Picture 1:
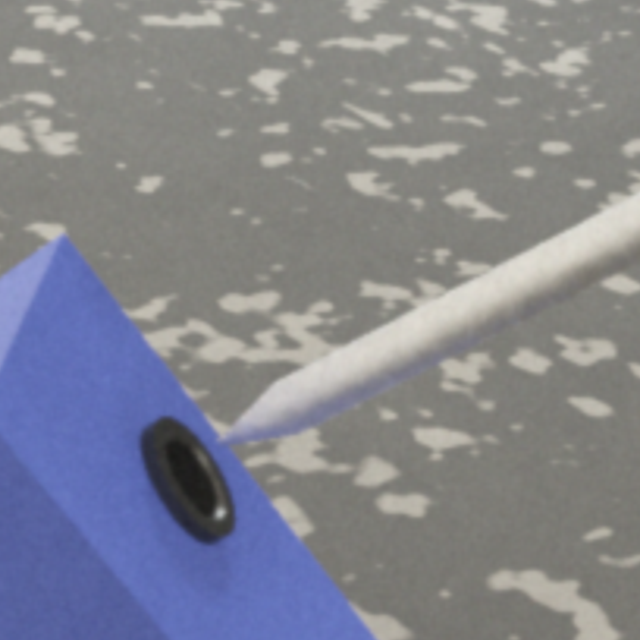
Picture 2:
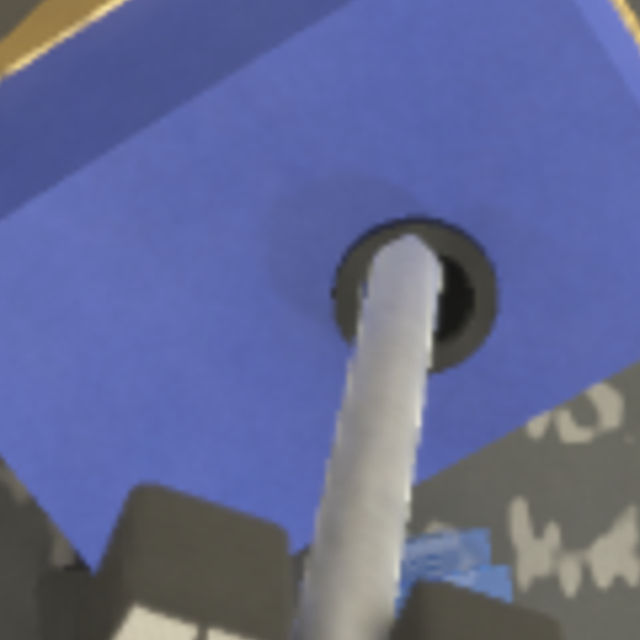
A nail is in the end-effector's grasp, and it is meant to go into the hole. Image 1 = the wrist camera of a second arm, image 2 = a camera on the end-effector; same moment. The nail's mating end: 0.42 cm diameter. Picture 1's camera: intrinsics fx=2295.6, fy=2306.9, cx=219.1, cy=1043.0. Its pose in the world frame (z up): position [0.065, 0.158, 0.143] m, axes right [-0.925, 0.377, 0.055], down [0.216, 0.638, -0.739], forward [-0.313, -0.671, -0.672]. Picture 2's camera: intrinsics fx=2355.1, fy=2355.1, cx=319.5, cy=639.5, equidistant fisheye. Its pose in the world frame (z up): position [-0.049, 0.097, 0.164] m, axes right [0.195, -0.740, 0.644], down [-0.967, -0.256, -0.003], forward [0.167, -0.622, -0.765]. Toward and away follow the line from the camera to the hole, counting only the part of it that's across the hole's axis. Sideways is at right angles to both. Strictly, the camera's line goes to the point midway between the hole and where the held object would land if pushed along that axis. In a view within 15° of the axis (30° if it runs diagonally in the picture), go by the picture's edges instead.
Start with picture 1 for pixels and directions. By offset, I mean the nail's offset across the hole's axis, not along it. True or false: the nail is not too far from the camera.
True
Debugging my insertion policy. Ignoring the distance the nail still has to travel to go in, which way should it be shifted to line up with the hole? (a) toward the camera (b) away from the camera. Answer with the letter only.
b
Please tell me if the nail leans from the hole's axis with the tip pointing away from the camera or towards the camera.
away
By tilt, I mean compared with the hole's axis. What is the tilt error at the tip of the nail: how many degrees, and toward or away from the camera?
4° away from the camera
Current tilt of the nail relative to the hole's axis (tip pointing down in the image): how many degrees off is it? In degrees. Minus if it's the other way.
-5
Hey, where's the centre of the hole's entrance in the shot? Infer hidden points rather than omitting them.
[195, 476]
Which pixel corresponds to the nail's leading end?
[220, 442]
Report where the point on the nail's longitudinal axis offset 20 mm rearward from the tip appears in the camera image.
[444, 328]
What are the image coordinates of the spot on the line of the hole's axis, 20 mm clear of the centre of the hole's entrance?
[399, 346]
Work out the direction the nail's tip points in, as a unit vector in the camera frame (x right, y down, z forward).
[-0.81, 0.27, 0.52]
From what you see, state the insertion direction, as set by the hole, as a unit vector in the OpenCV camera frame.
[-0.79, 0.38, 0.49]
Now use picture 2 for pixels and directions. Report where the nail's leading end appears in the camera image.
[411, 238]
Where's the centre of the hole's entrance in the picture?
[415, 301]
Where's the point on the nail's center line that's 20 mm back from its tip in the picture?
[389, 365]
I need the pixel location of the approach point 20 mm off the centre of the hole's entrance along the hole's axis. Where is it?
[430, 444]
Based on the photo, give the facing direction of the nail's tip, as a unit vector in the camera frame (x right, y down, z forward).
[0.10, -0.49, 0.86]
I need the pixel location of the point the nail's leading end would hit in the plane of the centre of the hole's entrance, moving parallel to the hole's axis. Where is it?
[407, 200]
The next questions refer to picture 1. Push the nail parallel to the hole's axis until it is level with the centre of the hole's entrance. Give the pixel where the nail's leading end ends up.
[157, 482]
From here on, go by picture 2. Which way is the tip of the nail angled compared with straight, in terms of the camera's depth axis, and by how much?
Away from the camera, 3°
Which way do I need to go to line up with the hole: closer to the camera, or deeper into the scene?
Deeper into the scene.
